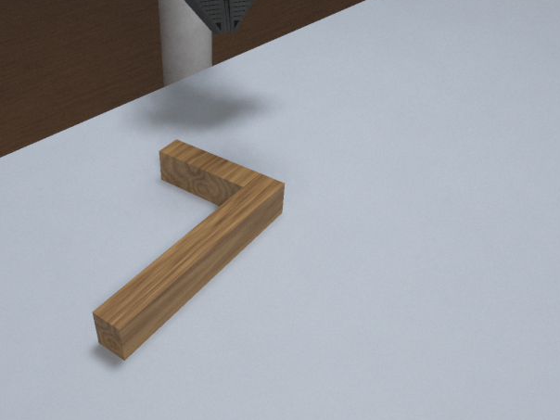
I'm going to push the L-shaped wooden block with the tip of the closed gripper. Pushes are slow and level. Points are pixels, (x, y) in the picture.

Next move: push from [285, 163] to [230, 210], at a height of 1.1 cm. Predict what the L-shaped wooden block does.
It slides along with almost no turn.
